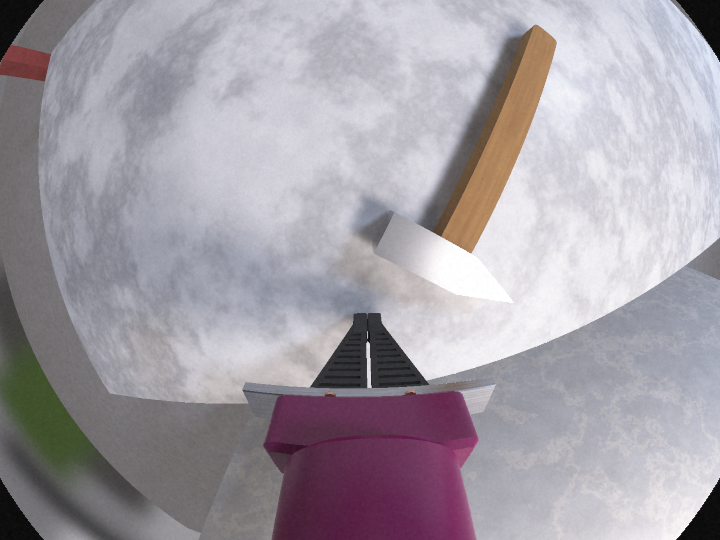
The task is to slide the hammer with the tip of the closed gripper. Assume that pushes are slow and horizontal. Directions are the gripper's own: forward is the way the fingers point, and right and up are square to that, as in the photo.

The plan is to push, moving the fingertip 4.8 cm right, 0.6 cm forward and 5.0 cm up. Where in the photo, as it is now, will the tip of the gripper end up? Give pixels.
(440, 244)

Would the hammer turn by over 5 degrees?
No.

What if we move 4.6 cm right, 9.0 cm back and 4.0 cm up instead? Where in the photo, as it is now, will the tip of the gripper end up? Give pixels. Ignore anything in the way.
(504, 361)
